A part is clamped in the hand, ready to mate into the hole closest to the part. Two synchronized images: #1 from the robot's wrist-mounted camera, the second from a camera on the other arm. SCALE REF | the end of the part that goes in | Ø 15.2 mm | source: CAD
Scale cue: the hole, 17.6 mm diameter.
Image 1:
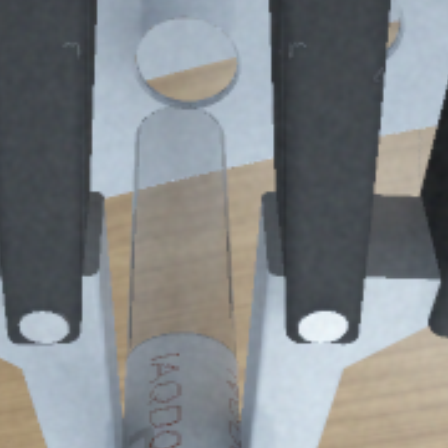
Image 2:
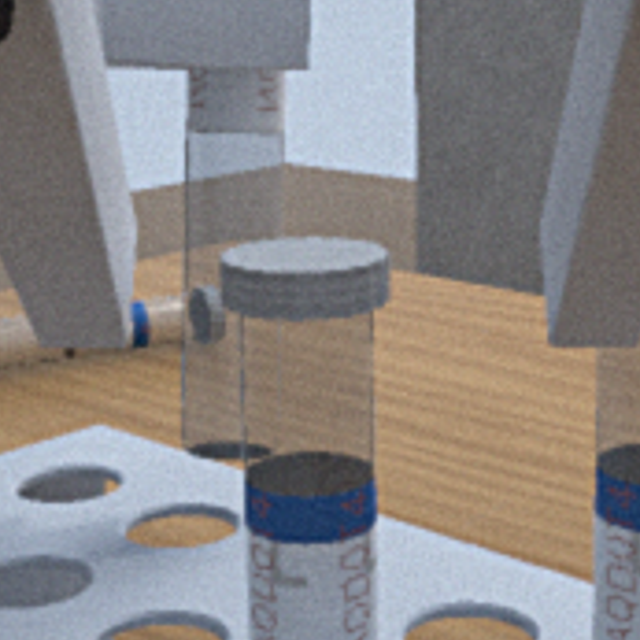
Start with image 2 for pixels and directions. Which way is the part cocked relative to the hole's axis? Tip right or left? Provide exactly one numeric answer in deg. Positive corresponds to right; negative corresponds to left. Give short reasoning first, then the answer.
Tip at (229, 451)
50 mm back along its center line: (235, 130)
If it were straight, that would be at (217, 133)
The difference has a component of 18.7 px right
At about 6.6 px/mm, that's 18.7 / 6.6 = 2.8 mm
Its tail end leans asin(2.8 / 50) = 3° that way, so its tip points left
=> -3
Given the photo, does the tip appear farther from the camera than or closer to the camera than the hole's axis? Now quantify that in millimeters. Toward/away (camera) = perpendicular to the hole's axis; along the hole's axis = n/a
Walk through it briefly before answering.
Image 2: tip at (229, 451), hole at (181, 524)
Image 1: tip at (180, 137), hole at (186, 64)
Let g be the gap along the axis, d the offset away from image 2's camera, and s the offset to the right in image 2
s ≈ 8.0 mm
In image 2 it looks 11.0 mm out along the axis: 0.93 g + 0.36 d - 0.01 s = 11.0
In image 1 it looks 1.0 mm across the axis (right is positive): 0.97 d - 0.23 s = 1.0
Solving: g = 10.8 mm, d = 2.9 mm
=> farther, 2.9 mm
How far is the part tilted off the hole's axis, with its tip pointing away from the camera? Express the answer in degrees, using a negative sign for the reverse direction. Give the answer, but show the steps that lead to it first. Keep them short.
If it were straight, the part would be seen about 71° from end-on
It's seen about 78° from end-on
Its tail end leans 78 - 71 = 7° farther from the camera, so its tip points closer to the camera
=> -7
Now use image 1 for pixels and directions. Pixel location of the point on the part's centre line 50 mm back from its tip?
(181, 369)
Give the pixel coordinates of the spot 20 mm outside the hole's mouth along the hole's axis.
(175, 124)
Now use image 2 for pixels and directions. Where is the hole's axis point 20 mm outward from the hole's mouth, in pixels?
(175, 401)
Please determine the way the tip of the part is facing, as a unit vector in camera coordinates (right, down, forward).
[-0.03, 0.99, 0.10]
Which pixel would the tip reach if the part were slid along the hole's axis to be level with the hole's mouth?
(231, 515)
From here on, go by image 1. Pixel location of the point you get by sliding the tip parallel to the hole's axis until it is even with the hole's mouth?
(185, 104)
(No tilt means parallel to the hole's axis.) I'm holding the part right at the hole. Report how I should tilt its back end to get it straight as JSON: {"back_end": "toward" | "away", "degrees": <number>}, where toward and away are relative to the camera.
{"back_end": "toward", "degrees": 5}
